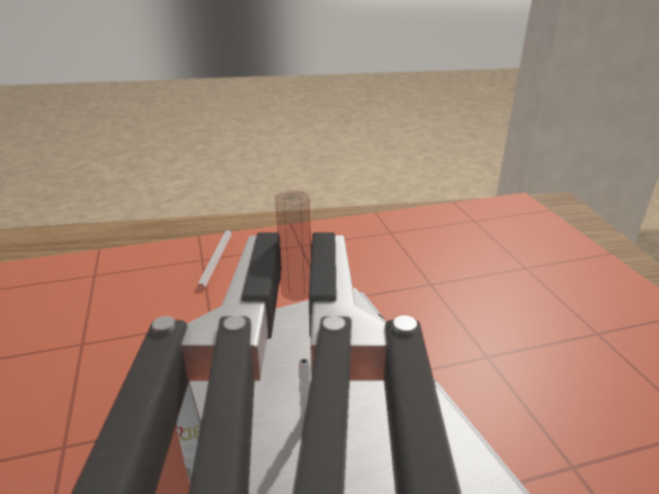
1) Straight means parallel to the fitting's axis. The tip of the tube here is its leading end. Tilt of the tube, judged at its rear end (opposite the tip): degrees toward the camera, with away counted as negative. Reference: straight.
-2.9°
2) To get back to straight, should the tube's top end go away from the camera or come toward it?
Toward
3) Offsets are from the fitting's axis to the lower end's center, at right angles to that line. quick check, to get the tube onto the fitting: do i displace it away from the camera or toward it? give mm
toward the camera, 1 mm
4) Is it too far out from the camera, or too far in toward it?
Too far out from the camera, 1 mm.
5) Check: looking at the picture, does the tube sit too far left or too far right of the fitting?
Too far left
